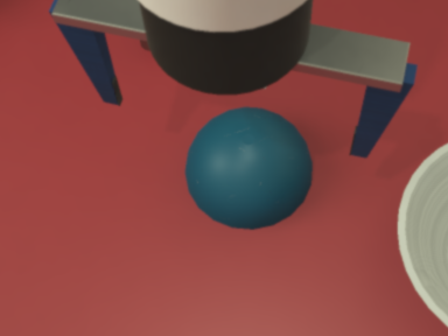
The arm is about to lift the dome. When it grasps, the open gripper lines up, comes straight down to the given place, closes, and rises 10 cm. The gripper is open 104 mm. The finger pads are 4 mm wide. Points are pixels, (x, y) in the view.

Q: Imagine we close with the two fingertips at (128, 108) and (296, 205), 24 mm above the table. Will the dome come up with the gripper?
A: No.
